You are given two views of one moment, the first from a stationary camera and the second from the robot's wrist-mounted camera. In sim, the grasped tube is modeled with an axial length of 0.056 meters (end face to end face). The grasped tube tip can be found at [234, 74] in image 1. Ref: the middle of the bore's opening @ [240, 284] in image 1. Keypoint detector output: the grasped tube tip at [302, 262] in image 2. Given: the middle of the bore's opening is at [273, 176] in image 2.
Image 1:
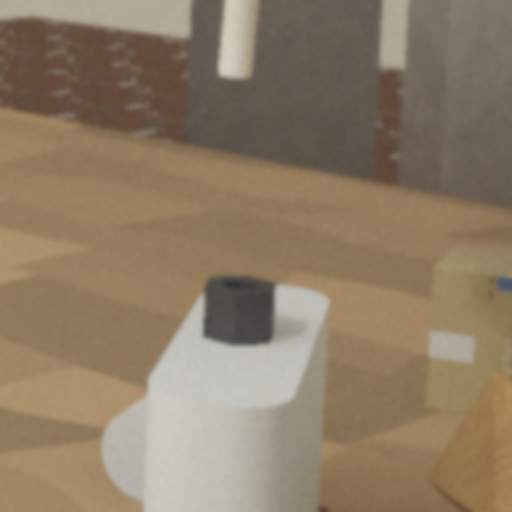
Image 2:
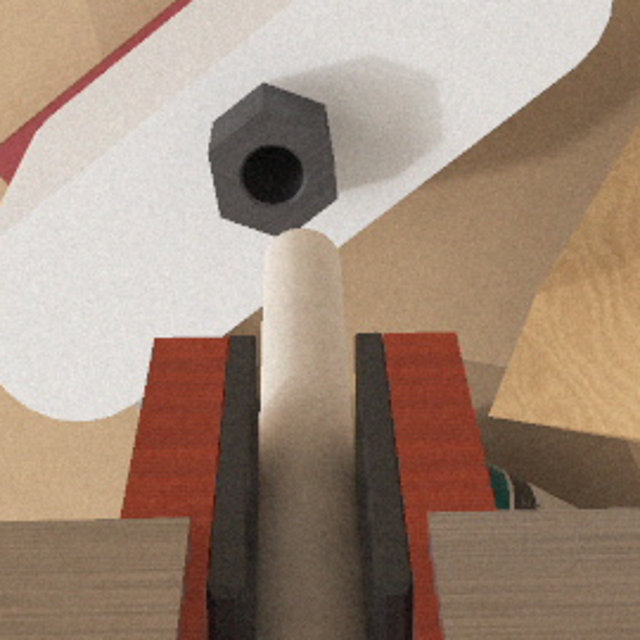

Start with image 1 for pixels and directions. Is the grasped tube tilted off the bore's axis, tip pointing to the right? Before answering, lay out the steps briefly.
Tip at [234, 74]
10 mm back along its center line: [239, 26]
If it were straight, that would be at [237, 26]
The difference has a component of 2.7 px to the right
At about 5.0 px/mm, that's 2.7 / 5.0 = 0.5 mm
Its back end leans asin(0.5 / 10) = 3° that way, so its tip points to the left
So: No

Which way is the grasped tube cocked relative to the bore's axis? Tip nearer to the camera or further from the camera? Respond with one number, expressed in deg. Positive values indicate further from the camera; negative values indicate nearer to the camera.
3

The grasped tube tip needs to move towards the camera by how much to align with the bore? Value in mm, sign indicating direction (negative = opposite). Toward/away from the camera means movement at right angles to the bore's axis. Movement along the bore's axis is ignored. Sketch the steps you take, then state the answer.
Image 1: tip at [234, 74], bore at [240, 284]
Image 2: tip at [302, 262], bore at [273, 176]
Let g be the gap along the axis, d the offset away from image 1's camera, and s the offset to the right in image 1
s ≈ -3.0 mm
In image 1 it looks 43.0 mm out along the axis: 0.97 g + 0.25 d = 43.0
In image 2 it looks 7.3 mm out along the axis: 0.34 g - 0.71 d + 0.62 s = 7.3
Solving: g = 42.4 mm, d = 7.4 mm
So: 7.4
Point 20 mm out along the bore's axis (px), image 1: [244, 189]
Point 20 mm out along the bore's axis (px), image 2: [270, 244]
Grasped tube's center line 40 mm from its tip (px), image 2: [309, 560]
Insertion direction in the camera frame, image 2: [-0.02, -0.29, 0.96]
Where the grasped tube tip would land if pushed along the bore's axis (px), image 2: [299, 112]
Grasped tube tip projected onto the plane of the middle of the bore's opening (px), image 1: [226, 274]

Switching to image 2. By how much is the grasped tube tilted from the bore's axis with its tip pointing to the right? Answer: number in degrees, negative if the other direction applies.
0
